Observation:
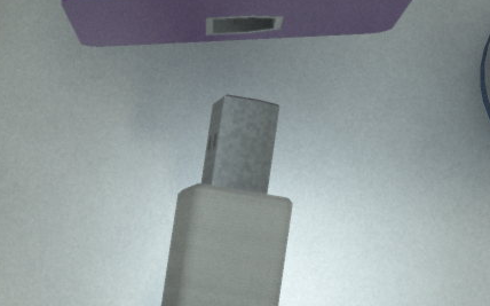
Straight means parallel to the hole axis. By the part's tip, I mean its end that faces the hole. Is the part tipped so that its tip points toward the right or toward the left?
Its tip points toward the right.

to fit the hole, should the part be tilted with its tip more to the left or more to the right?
left
